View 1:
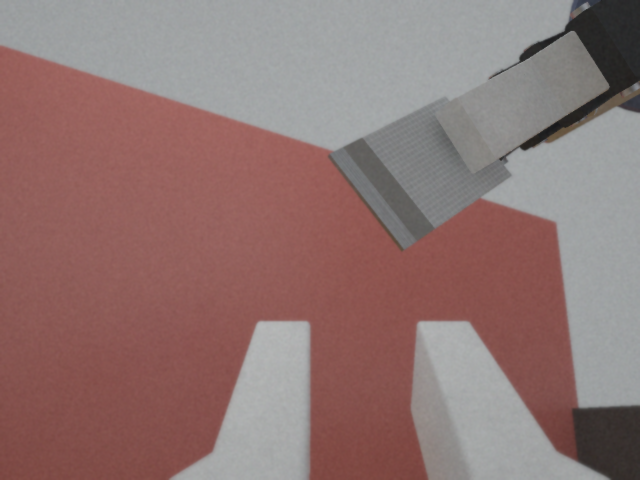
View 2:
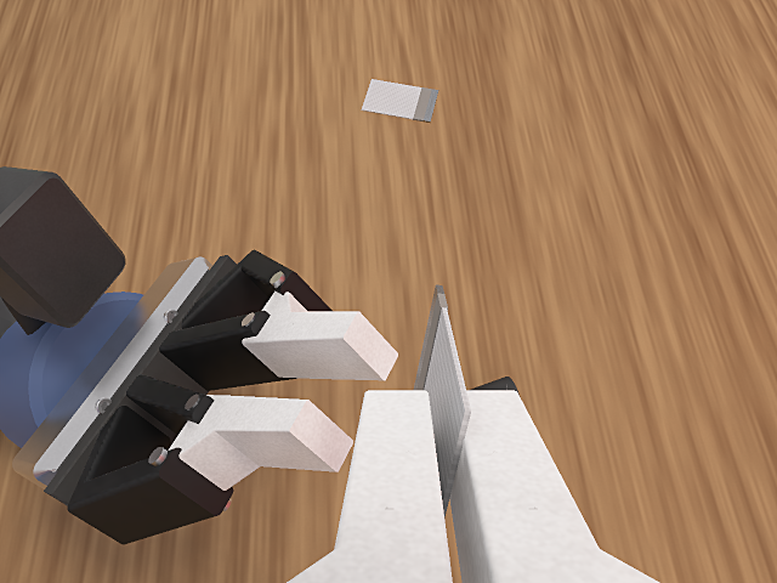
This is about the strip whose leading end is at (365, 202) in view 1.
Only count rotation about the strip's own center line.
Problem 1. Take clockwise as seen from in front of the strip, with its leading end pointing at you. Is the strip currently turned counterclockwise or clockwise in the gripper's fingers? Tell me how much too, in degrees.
9.7° counterclockwise
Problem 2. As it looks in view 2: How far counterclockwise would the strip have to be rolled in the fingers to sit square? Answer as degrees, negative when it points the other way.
9.7
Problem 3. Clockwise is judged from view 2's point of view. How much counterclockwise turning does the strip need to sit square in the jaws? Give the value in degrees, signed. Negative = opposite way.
9.7
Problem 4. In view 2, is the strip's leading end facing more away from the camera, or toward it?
Away
